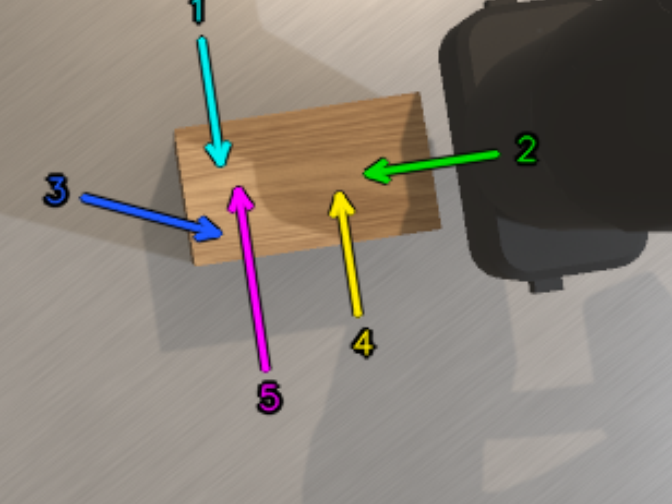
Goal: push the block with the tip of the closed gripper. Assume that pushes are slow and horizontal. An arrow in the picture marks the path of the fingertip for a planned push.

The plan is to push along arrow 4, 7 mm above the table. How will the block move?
It slides, and turns counterclockwise by about 40° (seen from above).
